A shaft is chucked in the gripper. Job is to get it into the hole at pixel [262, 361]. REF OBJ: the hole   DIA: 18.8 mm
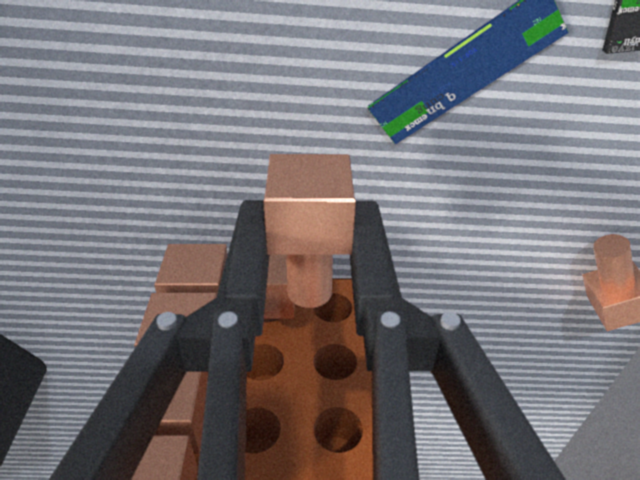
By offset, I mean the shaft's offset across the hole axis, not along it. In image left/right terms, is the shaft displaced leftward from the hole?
No
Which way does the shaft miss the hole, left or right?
right
